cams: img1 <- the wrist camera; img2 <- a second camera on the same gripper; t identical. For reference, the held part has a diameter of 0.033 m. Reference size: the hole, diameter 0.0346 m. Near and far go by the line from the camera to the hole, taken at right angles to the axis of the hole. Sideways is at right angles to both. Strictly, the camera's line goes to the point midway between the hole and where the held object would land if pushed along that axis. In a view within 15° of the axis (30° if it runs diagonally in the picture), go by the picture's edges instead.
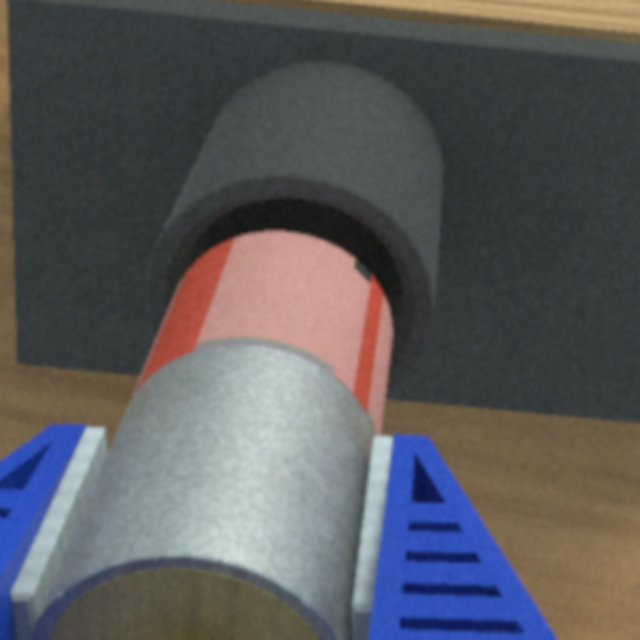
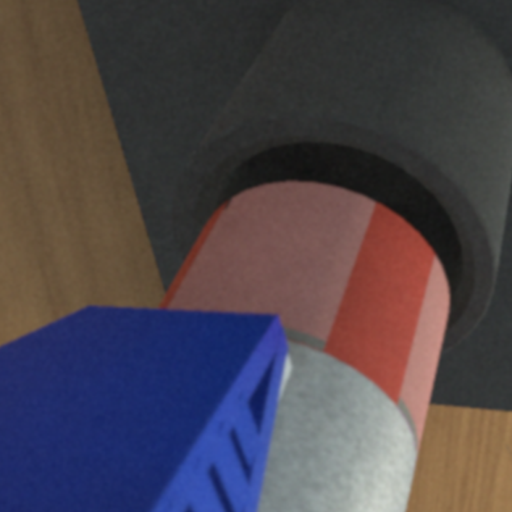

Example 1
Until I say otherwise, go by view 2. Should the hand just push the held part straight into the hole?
Yes. It's lined up and straight, so slide it straight in.
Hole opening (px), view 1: (289, 303)
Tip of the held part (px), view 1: (282, 326)
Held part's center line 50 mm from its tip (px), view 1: (210, 596)
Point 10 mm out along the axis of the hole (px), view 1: (279, 342)
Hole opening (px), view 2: (337, 259)
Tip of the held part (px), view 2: (326, 285)
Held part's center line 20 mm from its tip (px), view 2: (285, 393)
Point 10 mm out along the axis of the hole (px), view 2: (320, 306)
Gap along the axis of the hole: 6.0 mm
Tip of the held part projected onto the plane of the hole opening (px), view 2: (337, 257)
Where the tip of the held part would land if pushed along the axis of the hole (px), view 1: (288, 303)
